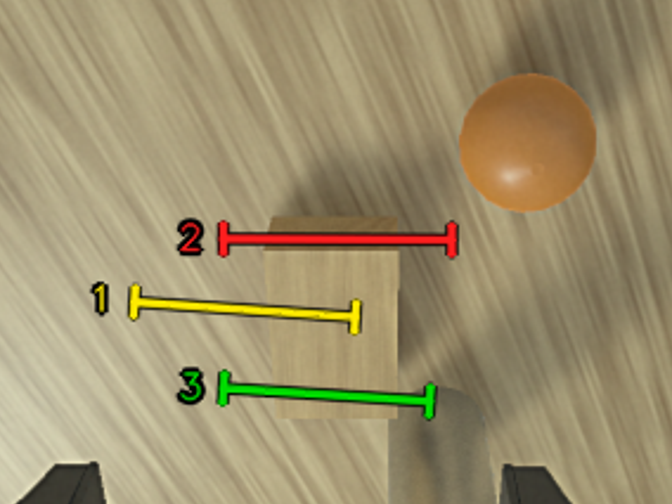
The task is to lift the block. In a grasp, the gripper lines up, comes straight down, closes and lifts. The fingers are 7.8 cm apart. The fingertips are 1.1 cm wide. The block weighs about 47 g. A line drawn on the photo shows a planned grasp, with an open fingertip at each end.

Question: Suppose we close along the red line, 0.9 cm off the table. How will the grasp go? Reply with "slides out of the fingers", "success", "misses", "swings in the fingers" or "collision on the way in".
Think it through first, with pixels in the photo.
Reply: Open fingertips: [223, 238] and [451, 239]
Way in: clear.
The fingers overlap it by 1.8 cm from their tips.
Width at the pads: 4.3 cm
Once gripped, the pads press on it head-on.
Weight: about 47 g
Center of mass: [335, 319], 3.1 cm horizontally from the middle of where it's gripped
The pads can hold that.
Answer: success
